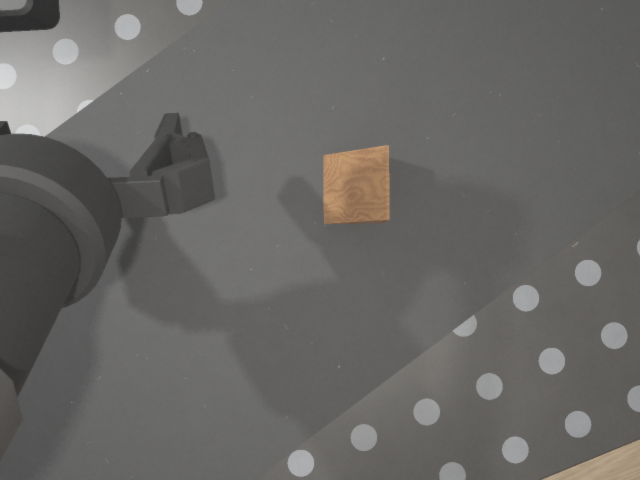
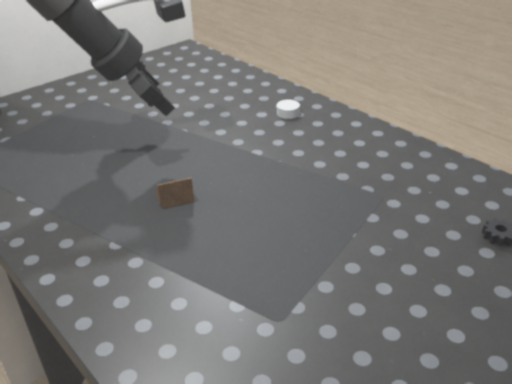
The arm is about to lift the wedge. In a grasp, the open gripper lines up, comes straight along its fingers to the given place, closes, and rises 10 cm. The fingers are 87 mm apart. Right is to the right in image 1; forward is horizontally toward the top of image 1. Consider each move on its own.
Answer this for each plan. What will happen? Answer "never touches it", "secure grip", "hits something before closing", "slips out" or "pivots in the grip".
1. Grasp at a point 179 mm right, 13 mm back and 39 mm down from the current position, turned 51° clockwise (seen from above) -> slips out
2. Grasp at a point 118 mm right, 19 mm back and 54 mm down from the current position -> hits something before closing
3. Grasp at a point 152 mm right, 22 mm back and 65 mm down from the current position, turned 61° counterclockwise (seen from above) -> secure grip
